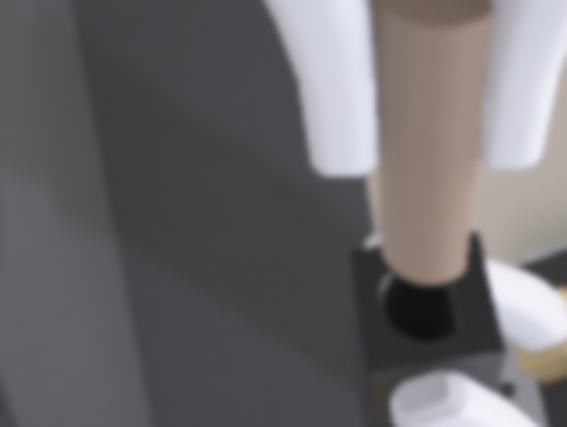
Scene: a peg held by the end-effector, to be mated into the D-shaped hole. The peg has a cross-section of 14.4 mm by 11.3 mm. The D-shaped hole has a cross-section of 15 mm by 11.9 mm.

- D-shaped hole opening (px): (426, 299)
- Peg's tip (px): (429, 239)
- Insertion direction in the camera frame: [0.04, 0.44, 0.90]
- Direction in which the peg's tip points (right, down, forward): [0.04, 0.44, 0.90]
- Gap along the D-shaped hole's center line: 26 mm
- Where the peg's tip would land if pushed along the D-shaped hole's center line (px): (426, 309)
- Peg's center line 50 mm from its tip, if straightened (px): (439, 14)

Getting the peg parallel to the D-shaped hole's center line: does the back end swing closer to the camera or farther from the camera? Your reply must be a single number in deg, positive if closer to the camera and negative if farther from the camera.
0.0

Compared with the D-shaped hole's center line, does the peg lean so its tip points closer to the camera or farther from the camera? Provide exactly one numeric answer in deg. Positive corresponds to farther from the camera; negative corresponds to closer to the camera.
0.0

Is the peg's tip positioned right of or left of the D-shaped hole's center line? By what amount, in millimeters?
0 mm

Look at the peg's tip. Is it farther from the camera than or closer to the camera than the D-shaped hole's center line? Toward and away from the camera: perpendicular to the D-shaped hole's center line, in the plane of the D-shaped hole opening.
Closer
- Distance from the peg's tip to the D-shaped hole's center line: 2 mm
